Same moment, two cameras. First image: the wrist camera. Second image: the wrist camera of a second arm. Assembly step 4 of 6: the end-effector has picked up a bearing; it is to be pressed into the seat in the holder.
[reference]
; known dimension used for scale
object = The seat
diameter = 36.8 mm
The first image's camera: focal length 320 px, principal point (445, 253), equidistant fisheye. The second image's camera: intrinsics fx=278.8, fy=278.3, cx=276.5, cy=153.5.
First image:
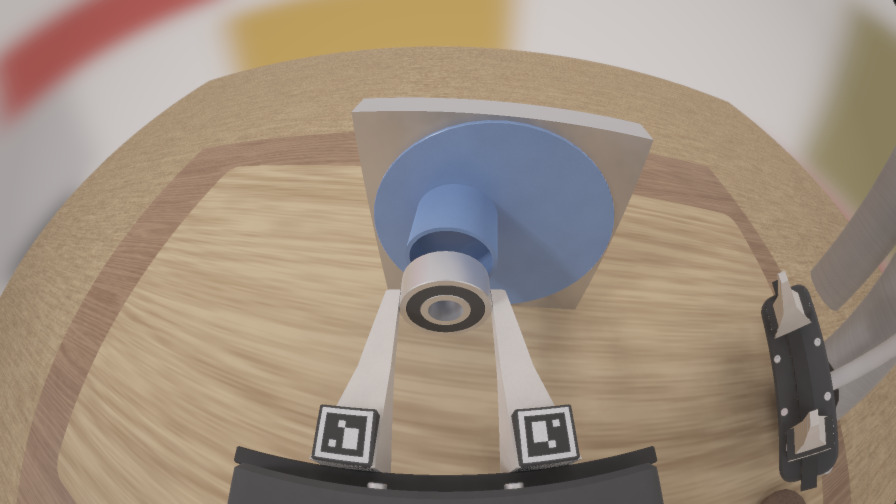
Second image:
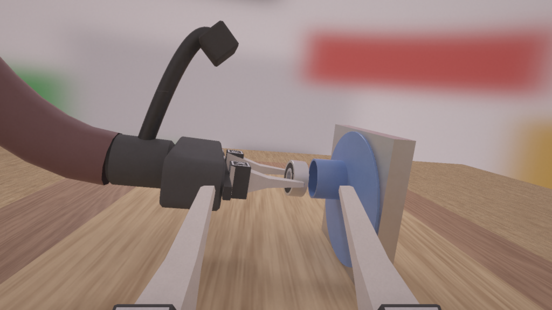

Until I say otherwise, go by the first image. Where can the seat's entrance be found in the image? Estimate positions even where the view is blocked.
(450, 261)

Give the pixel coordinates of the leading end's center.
(445, 282)

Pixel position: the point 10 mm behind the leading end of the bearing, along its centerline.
(445, 301)

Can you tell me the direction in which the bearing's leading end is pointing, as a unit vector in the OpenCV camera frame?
[0.00, -0.69, 0.73]

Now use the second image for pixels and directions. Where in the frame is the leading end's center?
(302, 179)

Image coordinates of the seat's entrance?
(312, 178)

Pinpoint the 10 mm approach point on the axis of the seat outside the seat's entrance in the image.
(303, 177)

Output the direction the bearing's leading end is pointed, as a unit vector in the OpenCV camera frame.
[0.96, 0.12, 0.25]

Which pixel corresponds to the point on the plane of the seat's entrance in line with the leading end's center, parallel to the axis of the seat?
(312, 179)

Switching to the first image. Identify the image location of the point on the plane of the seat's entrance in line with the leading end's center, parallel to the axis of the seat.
(448, 264)

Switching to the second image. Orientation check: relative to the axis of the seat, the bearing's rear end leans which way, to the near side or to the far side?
near side

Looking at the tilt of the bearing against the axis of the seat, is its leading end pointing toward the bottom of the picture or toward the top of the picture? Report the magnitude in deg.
down, 2°

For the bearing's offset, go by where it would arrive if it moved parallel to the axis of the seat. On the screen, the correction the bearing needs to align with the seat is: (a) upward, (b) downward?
(a) upward

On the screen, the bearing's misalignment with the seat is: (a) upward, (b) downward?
(b) downward

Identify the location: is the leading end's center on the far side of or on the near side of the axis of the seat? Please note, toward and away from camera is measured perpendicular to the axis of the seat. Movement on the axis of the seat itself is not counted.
far side

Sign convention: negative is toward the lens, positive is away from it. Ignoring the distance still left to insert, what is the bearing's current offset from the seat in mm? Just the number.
1.5

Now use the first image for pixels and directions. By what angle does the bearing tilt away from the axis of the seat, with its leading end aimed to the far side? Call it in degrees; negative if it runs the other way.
5

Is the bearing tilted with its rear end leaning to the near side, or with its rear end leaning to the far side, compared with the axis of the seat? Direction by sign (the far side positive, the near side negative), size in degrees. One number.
-5
